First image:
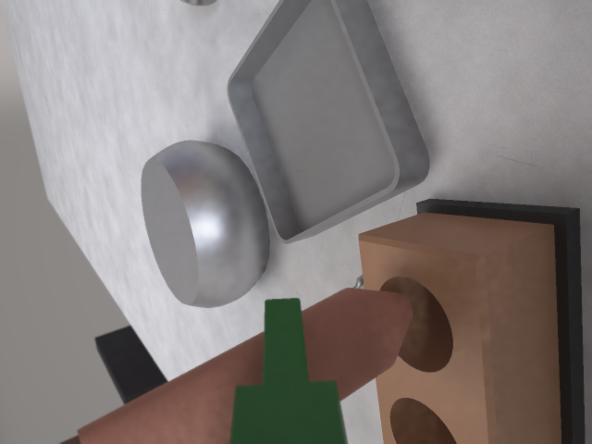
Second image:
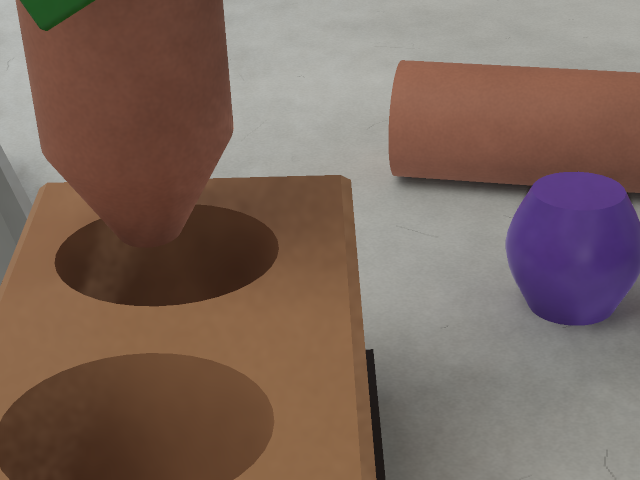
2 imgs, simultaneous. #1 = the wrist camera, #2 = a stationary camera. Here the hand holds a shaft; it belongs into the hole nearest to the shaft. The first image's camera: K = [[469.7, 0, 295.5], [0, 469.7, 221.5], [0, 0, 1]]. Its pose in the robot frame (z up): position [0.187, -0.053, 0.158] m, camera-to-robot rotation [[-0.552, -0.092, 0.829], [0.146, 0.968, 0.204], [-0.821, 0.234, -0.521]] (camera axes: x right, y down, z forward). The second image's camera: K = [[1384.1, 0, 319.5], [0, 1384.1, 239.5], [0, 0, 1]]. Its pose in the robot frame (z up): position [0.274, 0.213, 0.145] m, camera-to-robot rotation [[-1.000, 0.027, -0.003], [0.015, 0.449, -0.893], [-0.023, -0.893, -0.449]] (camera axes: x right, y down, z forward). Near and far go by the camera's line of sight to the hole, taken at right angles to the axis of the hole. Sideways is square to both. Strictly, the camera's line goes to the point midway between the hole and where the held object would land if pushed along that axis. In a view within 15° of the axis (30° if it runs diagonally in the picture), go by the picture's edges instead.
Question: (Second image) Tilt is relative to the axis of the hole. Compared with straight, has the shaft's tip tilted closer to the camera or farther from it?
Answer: Farther from the camera.
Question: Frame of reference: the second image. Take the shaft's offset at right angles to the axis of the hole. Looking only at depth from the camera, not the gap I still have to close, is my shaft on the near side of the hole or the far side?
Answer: It's on the far side.
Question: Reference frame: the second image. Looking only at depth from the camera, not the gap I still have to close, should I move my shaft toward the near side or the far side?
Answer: Toward the near side.
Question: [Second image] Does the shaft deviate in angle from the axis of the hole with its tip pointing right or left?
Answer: Right
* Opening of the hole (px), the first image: [411, 324]
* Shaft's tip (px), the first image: [401, 306]
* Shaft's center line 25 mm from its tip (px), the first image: [347, 338]
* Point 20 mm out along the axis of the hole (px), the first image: [369, 345]
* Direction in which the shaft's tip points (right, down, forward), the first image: [0.81, -0.33, 0.48]
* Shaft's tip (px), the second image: [150, 230]
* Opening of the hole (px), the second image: [167, 251]
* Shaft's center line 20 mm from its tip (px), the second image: [135, 118]
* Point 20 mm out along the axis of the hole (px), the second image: [157, 131]
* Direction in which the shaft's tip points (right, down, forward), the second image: [0.04, 0.84, 0.54]
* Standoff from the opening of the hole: 0.7 mm
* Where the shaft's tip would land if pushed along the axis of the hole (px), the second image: [150, 234]
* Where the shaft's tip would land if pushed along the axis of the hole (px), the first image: [403, 305]
